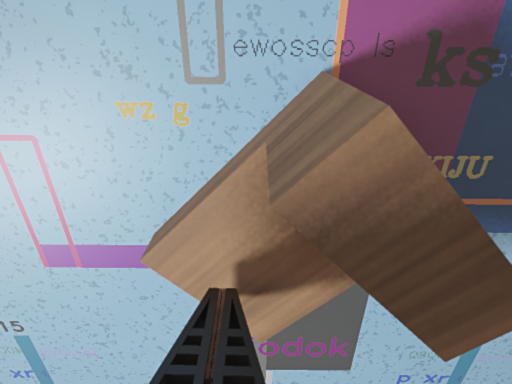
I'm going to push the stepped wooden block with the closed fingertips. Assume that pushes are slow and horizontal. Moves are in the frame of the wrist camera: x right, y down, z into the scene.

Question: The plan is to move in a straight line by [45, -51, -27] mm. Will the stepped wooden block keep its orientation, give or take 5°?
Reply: No
